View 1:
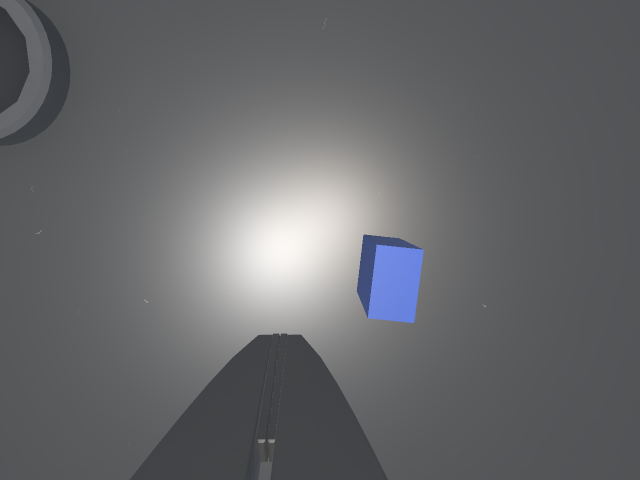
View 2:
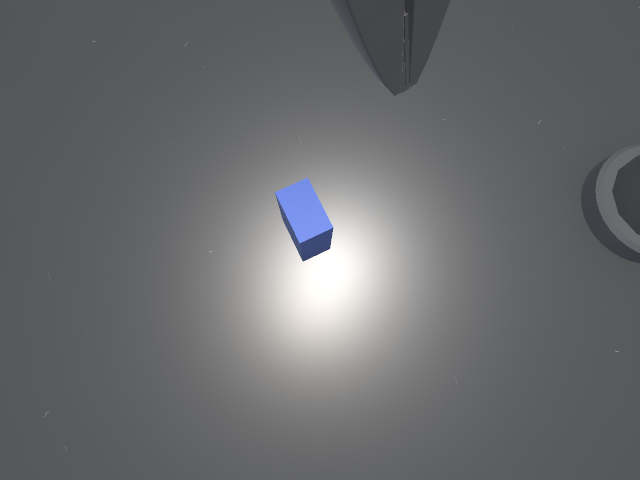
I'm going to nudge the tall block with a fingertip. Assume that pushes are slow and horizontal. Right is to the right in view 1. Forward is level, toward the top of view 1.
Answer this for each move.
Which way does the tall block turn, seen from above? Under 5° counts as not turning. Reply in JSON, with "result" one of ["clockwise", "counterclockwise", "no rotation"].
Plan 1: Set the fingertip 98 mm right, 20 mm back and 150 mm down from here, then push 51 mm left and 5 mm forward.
{"result": "clockwise"}
